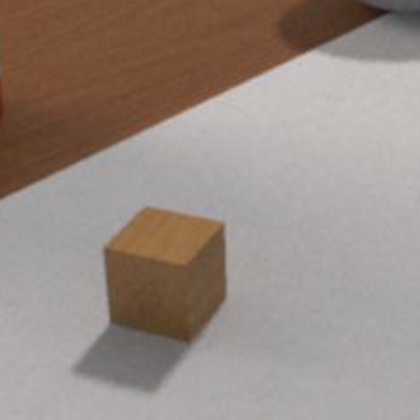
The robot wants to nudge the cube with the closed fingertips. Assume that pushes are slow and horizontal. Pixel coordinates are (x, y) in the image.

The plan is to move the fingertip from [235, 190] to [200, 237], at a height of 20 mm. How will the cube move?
It slides, and turns clockwise by about 25° (seen from above).
